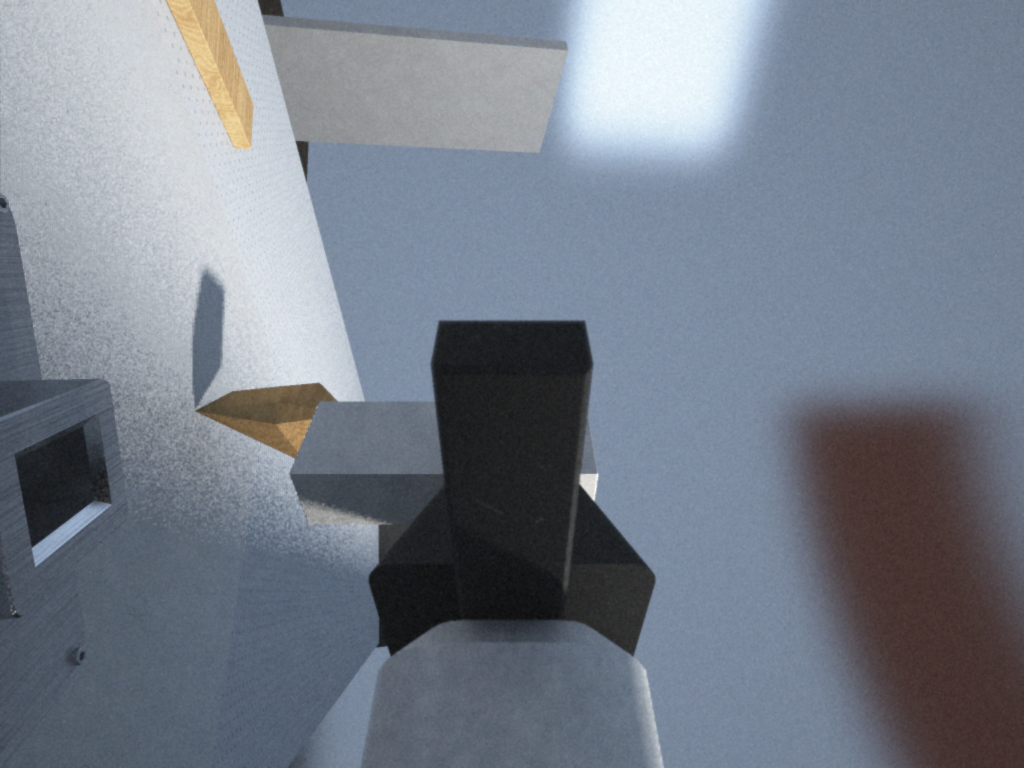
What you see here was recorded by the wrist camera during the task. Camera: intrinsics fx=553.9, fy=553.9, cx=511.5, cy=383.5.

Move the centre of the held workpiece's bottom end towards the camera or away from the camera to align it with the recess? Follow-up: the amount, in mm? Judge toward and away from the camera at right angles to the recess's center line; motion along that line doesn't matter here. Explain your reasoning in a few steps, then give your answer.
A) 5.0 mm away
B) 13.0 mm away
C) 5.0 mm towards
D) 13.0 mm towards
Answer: Tip at (313, 461), recess at (69, 482)
Gap along the axis ≈ 42.3 mm
Pushed straight in, it lands at (85, 472)
Its miss has a component of 15.5 px away from the camera
Scale that way ≈ 3.1 px/mm
Offset = 15.5 / 3.1 = 5.0 mm
=> C
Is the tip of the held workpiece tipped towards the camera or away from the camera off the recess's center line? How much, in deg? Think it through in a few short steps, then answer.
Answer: If it were straight, the held workpiece would be seen about 81° from end-on
It's seen about 70° from end-on
Its rear end leans 81 - 70 = 11° towards the camera, so its tip points away from the camera
=> Away, 11°
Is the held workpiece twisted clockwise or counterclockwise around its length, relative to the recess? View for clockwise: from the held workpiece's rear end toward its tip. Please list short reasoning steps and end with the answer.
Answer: Across its tip, its midline runs from (298, 500) to (325, 427)
Matched to the recess, that would run from (294, 480) to (328, 445)
So it's rolled about 27° counterclockwise
=> Counterclockwise
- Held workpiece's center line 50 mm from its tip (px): (552, 461)
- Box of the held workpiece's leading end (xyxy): [288, 401, 332, 524]
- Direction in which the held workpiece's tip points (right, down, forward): [-1.00, 0.00, 0.00]
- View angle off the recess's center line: 62°
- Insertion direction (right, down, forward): [-0.98, 0.03, -0.18]
